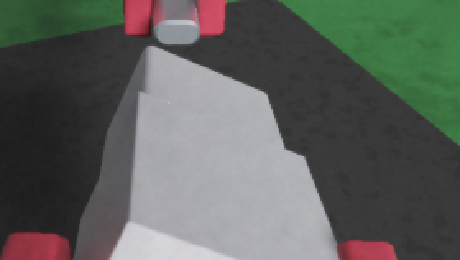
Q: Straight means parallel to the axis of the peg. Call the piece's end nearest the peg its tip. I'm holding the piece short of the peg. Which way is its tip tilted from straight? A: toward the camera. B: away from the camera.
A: B
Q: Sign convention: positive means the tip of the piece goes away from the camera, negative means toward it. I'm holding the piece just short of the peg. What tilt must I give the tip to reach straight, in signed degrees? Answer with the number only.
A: -8.4
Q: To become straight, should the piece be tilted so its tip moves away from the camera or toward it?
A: It should be tilted so its tip moves toward the camera.
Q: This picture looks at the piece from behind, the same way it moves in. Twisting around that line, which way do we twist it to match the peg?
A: Counterclockwise.
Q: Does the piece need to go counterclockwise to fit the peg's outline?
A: Yes
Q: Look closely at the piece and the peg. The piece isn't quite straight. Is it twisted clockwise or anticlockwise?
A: clockwise
